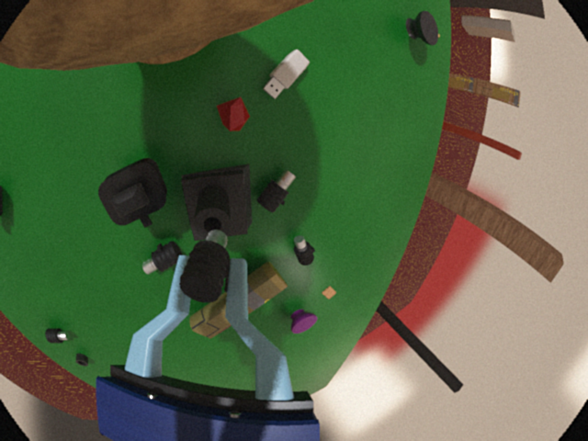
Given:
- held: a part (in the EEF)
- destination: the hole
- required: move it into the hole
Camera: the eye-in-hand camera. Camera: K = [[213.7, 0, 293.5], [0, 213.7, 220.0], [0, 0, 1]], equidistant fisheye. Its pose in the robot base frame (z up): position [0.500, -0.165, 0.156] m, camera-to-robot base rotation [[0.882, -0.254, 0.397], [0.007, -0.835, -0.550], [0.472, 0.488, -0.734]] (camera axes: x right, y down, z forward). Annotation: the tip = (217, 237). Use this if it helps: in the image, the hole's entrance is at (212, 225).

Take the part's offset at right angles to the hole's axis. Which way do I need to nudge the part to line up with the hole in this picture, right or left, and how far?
Left, 3 mm

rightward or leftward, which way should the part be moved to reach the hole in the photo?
leftward

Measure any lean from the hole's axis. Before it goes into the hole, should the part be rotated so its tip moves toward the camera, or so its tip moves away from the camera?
It should be rotated so its tip moves away from the camera.

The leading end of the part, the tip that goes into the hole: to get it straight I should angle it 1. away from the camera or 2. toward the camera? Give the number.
1
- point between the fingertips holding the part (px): (212, 260)
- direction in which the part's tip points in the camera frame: [-0.03, -0.56, 0.83]

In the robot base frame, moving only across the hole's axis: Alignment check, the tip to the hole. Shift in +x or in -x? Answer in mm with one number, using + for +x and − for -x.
-3

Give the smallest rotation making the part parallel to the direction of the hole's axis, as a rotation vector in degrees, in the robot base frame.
[-1, 16, 0]

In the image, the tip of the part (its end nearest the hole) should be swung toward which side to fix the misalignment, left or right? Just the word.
left

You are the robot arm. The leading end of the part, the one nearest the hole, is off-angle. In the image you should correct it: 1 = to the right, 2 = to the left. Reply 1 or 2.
2
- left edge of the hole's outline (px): (203, 225)

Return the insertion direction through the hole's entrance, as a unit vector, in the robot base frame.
[0.18, -0.01, -0.98]

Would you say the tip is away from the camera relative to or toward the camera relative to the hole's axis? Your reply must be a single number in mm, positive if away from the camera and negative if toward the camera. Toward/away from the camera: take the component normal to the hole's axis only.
-3

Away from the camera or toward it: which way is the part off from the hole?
toward
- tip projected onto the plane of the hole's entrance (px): (217, 221)
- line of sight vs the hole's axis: 33°
